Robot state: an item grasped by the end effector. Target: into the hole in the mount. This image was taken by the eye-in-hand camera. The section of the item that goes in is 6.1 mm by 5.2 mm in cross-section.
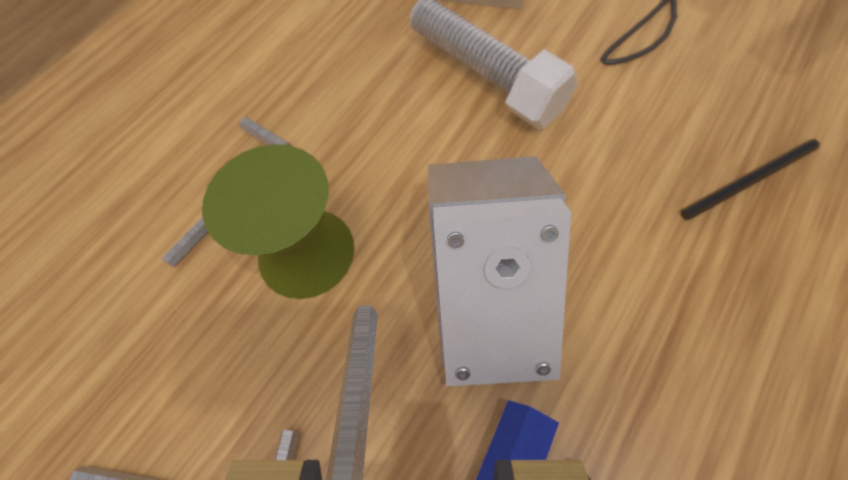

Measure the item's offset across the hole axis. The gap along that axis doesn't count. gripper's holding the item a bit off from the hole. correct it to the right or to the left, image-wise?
to the right
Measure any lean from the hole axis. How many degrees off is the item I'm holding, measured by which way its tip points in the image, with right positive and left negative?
-2°
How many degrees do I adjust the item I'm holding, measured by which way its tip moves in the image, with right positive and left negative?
2°
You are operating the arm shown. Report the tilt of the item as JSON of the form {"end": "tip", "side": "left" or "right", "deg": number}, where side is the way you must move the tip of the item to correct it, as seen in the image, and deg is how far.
{"end": "tip", "side": "right", "deg": 2}
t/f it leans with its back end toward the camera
false
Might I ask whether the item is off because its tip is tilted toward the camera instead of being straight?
Yes
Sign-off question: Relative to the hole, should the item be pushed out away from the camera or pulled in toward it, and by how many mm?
In toward the camera, 0.8 mm
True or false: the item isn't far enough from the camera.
False
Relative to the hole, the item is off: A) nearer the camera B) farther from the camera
B
